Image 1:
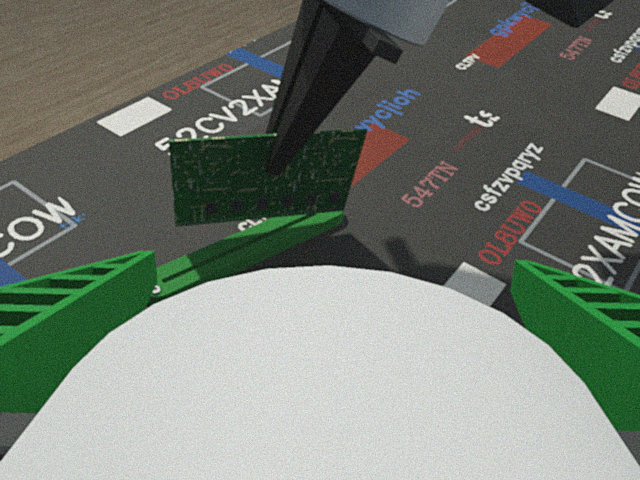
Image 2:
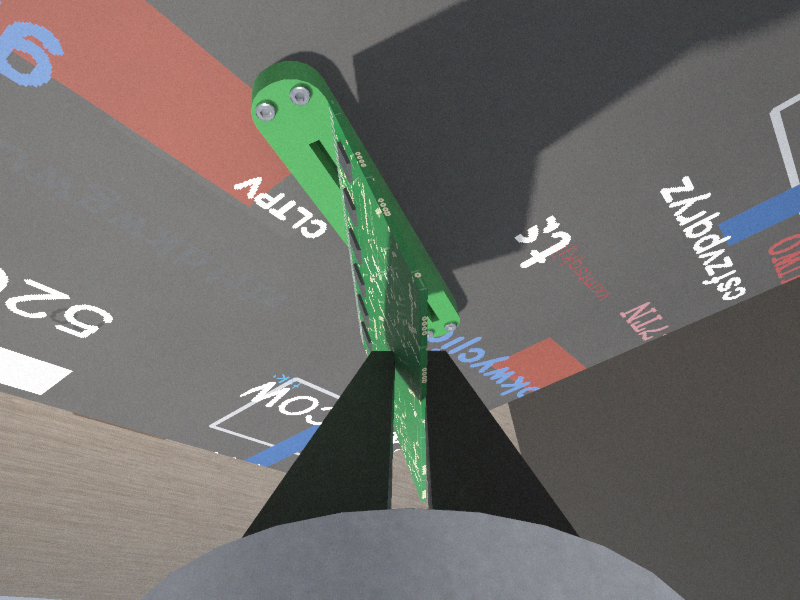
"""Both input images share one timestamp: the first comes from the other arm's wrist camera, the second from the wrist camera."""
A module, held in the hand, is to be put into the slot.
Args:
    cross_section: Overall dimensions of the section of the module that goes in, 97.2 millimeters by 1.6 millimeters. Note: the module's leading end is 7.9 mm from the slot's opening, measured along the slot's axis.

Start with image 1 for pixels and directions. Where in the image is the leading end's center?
(262, 217)

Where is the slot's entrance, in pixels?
(243, 245)

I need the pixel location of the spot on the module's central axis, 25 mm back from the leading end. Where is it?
(265, 189)

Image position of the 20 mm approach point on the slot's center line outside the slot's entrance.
(242, 218)

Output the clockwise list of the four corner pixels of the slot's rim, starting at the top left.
(162, 278), (312, 212), (315, 215), (165, 282)

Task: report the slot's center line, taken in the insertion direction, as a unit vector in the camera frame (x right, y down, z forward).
[-0.05, 0.72, 0.69]

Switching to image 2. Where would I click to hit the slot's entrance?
(386, 249)

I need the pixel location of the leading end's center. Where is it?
(350, 243)

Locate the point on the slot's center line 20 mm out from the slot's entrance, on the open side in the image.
(393, 295)

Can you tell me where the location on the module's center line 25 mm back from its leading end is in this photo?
(373, 301)

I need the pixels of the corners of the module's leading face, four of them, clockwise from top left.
(329, 110), (335, 108), (364, 332), (360, 333)

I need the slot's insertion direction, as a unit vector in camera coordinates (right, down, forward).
[-0.12, -0.79, 0.60]

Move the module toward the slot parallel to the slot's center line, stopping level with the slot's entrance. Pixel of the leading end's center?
(348, 225)

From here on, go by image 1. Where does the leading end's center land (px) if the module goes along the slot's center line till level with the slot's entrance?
(262, 227)

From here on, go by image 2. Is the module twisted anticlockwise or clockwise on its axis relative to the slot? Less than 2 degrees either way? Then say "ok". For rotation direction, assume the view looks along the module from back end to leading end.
Clockwise

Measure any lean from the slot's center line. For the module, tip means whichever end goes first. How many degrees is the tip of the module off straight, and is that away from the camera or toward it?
3.4°, away from the camera

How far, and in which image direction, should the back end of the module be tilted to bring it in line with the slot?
12.0° to the left

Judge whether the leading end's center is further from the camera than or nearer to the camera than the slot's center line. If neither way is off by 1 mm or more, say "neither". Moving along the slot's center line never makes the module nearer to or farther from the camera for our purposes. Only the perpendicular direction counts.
Nearer

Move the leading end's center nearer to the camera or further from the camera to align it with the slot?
Further
